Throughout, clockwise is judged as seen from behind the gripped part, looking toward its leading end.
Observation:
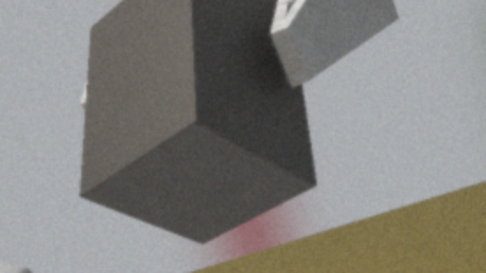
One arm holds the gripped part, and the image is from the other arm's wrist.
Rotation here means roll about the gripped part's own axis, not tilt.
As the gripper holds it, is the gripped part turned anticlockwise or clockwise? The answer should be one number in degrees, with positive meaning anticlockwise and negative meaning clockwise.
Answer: -20

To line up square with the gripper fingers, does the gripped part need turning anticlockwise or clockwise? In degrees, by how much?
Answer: Anticlockwise, 20 degrees
